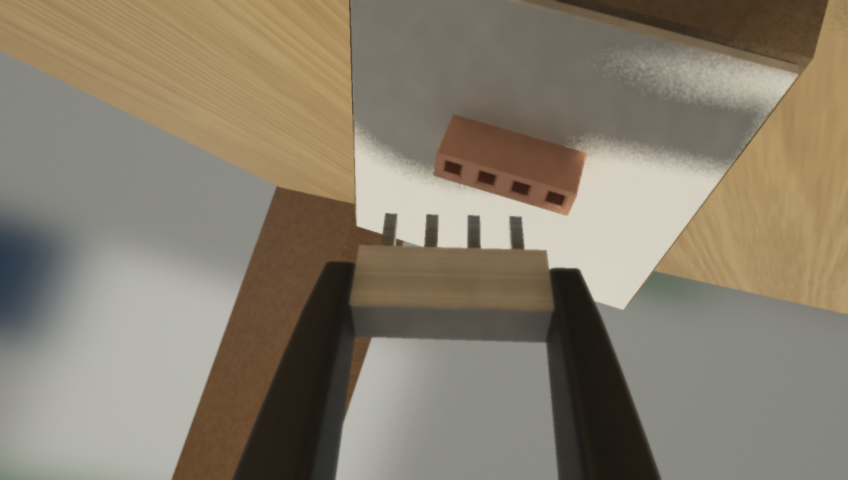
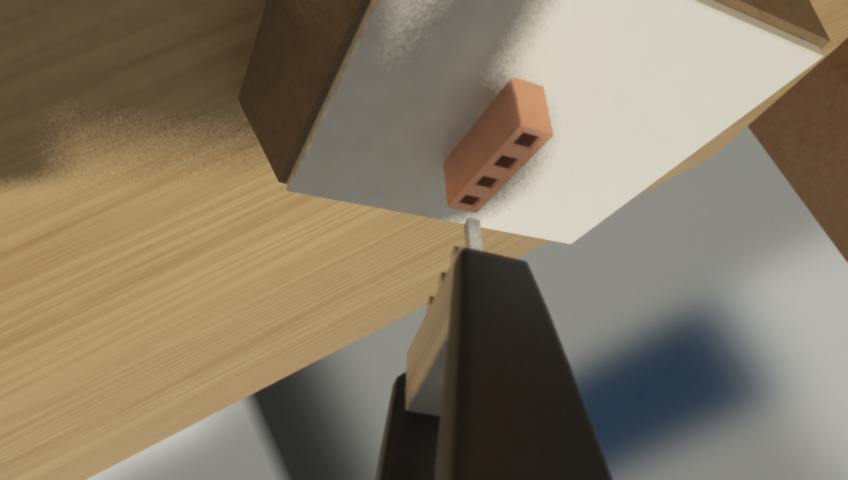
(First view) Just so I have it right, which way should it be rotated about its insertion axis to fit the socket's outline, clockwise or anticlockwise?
Clockwise

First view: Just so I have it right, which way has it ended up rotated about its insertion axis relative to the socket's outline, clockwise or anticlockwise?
Anticlockwise

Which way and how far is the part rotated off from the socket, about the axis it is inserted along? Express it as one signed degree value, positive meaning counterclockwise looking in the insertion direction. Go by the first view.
+7°

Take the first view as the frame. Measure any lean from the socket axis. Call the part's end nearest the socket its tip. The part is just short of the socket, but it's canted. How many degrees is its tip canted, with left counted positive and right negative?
+13°

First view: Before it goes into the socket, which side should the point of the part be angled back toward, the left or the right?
It should be angled back toward the right.

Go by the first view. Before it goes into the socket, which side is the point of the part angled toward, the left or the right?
It's angled toward the left.

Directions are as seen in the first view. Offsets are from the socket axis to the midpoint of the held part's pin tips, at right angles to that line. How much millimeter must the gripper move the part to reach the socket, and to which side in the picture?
7.4 mm to the right

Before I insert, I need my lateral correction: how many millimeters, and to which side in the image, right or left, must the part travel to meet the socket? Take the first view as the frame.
7.4 mm, right

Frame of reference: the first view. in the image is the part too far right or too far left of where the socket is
too far left

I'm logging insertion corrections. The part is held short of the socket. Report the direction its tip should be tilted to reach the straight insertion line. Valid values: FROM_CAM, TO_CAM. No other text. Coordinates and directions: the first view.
TO_CAM

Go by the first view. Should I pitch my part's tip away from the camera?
No.

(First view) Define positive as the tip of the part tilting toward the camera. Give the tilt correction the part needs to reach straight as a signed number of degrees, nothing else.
12

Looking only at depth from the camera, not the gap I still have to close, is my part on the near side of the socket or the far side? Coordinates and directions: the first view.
It's on the near side.
